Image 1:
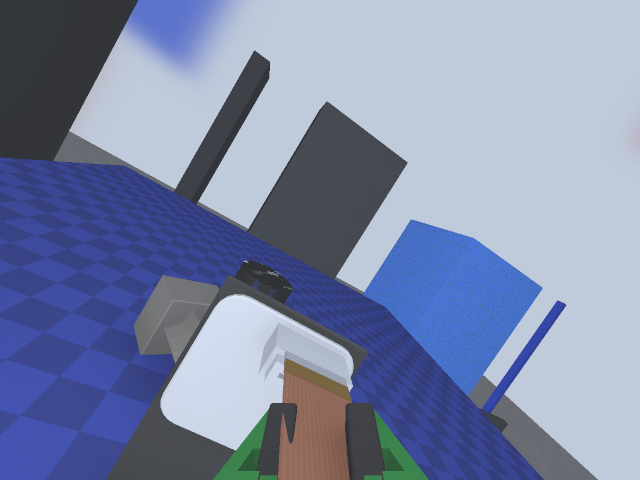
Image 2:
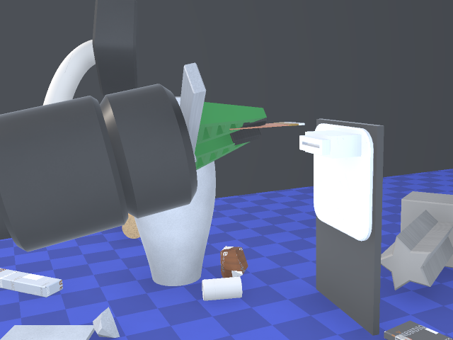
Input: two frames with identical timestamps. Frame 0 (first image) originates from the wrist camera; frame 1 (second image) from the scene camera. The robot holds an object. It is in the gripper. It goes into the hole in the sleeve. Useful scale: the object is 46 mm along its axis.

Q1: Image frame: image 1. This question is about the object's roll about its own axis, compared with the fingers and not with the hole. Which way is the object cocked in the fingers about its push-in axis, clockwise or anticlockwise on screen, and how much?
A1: clockwise, 30.7°
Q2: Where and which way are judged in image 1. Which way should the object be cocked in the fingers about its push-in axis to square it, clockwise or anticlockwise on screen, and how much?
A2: anticlockwise, 30.7°
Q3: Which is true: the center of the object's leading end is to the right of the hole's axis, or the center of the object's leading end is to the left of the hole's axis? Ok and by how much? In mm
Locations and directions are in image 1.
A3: 3.7 mm right
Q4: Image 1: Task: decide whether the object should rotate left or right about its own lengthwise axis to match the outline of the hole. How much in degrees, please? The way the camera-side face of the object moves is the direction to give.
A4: 1.3° right
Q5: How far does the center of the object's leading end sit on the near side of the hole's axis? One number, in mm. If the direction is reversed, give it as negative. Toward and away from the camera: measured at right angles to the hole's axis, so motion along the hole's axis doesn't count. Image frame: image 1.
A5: +13.4
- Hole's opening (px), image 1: [307, 389]
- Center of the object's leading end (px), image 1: [315, 366]
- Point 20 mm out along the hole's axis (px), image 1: [309, 437]
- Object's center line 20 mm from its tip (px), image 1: [321, 414]
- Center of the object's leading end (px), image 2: [296, 123]
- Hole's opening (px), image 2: [310, 144]
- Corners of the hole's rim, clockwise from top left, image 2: [301, 141], [319, 145], [319, 148], [301, 144]
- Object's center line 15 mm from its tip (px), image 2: [273, 124]
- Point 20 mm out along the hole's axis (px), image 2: [279, 146]
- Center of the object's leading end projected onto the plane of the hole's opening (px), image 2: [306, 122]
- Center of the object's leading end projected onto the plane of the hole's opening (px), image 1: [314, 354]
